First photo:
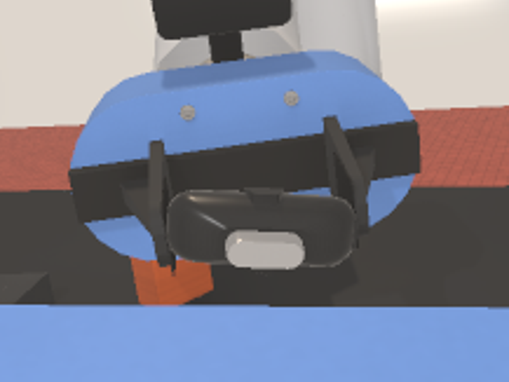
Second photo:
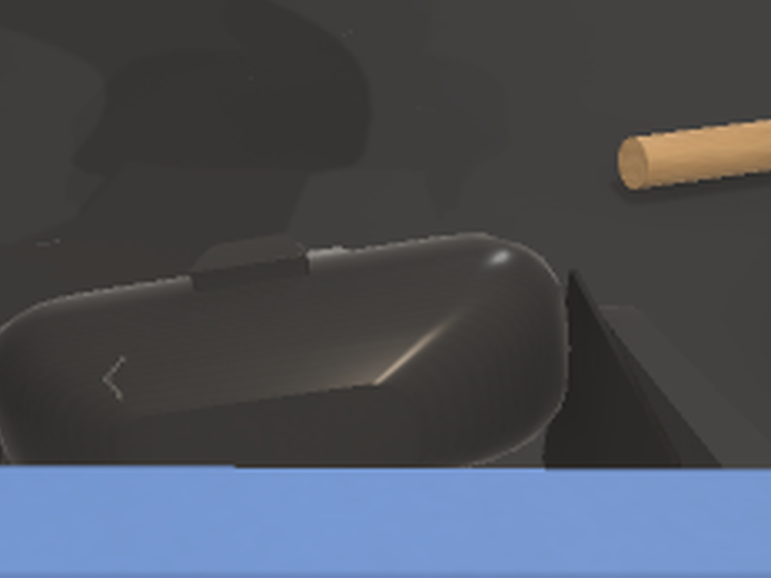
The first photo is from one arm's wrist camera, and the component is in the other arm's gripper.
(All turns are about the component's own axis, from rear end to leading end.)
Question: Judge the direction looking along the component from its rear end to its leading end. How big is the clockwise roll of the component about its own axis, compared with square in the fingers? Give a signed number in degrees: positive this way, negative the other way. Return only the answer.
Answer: -10.9

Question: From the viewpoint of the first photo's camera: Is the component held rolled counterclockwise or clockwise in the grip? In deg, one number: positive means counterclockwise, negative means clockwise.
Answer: -10.9

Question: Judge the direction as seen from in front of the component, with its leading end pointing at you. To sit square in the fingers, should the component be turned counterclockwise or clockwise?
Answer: counterclockwise
